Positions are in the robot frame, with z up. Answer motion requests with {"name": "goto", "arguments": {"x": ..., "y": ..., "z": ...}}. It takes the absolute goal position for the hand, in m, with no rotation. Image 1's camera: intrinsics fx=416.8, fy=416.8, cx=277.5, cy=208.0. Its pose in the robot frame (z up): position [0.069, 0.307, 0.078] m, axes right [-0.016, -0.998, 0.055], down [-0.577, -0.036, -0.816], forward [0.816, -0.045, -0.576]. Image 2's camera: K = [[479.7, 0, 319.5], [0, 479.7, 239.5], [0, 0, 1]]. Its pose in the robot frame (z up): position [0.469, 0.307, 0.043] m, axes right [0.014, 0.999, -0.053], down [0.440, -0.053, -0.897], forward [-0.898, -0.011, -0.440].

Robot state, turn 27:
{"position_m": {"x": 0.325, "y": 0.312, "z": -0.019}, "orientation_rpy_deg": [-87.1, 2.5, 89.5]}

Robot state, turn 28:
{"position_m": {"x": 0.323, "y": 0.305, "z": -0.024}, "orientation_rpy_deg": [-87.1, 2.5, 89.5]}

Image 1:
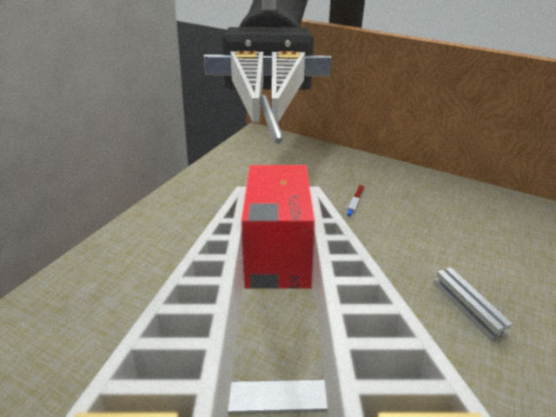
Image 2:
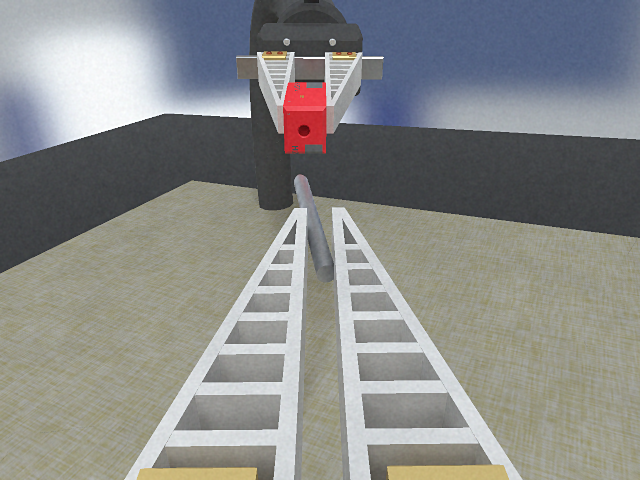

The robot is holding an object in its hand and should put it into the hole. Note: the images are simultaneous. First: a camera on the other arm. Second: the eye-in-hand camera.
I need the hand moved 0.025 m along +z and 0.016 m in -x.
{"name": "goto", "arguments": {"x": 0.307, "y": 0.305, "z": 0.001}}
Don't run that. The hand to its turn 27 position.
{"name": "goto", "arguments": {"x": 0.325, "y": 0.312, "z": -0.019}}
